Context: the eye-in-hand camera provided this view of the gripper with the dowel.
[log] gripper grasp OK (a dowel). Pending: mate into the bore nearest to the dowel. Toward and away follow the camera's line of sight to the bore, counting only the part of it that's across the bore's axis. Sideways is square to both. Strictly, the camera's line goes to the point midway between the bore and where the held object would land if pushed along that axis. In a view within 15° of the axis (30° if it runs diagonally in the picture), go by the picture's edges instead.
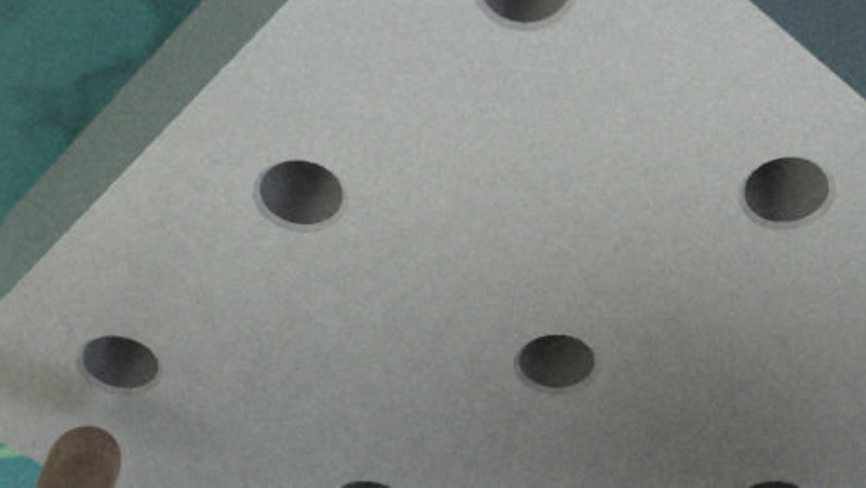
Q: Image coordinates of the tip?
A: (94, 434)
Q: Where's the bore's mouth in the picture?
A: (118, 366)
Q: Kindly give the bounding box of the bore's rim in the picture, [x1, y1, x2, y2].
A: [80, 339, 156, 392]
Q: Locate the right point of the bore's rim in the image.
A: (155, 377)
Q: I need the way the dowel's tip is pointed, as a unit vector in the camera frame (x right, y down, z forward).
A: [0.02, -0.54, 0.84]
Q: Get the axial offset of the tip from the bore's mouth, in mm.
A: 3.4
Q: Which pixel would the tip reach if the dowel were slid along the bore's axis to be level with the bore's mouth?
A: (105, 404)
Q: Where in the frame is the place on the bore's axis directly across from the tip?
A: (107, 396)
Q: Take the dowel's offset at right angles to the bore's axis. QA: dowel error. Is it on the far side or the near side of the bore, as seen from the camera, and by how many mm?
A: Far side, 5.3 mm
